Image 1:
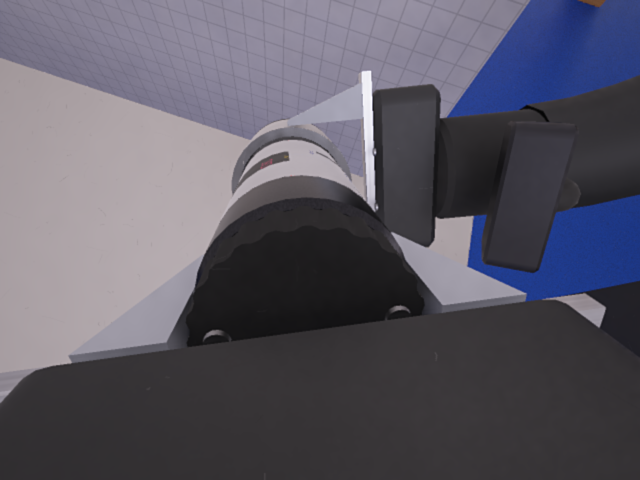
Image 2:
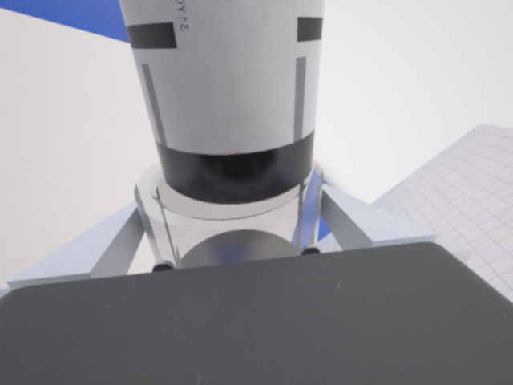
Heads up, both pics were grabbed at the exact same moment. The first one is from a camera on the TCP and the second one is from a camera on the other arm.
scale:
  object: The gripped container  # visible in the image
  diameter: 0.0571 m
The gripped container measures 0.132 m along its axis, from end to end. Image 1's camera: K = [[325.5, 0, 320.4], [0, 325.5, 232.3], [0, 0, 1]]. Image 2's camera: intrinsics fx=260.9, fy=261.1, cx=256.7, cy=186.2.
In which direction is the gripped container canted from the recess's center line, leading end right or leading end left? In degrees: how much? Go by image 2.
Right, 0.1°

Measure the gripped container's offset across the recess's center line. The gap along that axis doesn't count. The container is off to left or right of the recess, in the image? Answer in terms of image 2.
Right

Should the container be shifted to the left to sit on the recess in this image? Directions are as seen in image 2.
Yes

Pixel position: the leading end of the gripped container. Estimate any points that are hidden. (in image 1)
(292, 185)

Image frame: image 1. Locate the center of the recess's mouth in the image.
(292, 189)

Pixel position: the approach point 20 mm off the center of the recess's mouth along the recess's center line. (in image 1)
(293, 199)

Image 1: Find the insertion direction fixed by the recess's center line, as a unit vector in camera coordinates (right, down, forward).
[-0.10, -0.39, 0.91]

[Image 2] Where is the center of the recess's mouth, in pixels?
(230, 172)

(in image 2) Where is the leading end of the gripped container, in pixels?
(239, 166)

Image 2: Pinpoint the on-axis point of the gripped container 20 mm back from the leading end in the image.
(234, 116)

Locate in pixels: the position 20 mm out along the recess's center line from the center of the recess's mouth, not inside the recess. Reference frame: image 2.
(225, 122)

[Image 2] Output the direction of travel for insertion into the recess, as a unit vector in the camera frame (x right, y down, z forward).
[0.04, 0.87, 0.50]

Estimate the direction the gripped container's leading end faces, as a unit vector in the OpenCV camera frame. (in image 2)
[0.04, 0.86, 0.51]

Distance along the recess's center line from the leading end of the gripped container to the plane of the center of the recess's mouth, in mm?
2.1 mm

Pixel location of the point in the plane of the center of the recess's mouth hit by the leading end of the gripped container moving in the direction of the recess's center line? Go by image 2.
(239, 171)

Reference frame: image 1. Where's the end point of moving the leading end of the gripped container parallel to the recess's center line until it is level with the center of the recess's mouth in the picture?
(292, 184)
